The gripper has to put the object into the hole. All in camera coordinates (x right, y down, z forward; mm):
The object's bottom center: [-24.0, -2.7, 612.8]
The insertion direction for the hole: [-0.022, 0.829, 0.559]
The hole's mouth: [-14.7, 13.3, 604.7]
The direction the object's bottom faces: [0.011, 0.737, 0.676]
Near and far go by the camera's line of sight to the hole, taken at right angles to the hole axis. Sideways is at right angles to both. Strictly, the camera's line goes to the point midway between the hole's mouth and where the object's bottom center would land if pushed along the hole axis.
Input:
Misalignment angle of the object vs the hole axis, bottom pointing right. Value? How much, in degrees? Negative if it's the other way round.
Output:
2

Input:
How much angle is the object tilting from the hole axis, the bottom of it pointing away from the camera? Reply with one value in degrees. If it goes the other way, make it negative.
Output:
8

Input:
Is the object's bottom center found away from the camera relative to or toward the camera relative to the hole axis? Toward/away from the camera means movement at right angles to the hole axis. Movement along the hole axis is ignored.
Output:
away

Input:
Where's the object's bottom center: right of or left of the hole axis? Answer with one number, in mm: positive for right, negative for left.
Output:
-9.1
